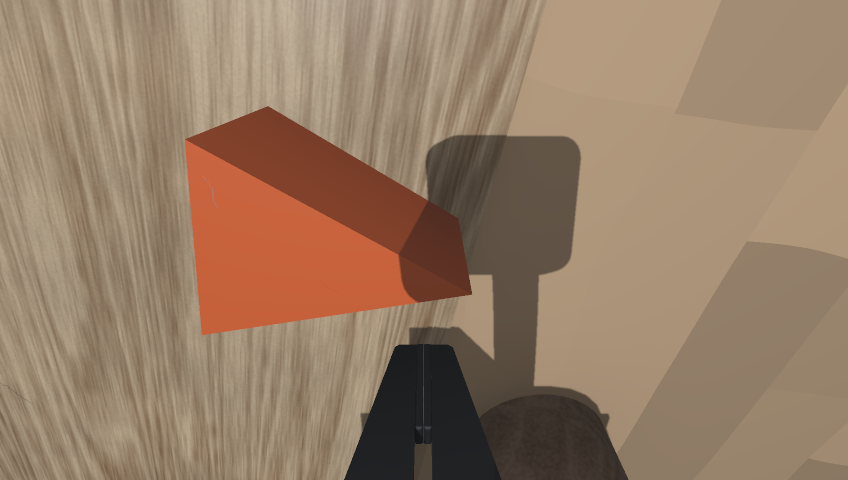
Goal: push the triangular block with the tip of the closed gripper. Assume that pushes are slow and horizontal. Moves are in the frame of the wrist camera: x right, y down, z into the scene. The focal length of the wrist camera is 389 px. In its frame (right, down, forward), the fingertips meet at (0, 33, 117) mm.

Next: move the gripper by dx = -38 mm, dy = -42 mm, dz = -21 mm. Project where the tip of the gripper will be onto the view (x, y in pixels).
(267, 203)

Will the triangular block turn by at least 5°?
Yes

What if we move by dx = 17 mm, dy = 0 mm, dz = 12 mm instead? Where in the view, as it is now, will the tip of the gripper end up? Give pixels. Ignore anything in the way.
(473, 340)

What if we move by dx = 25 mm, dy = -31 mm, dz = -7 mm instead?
(510, 248)
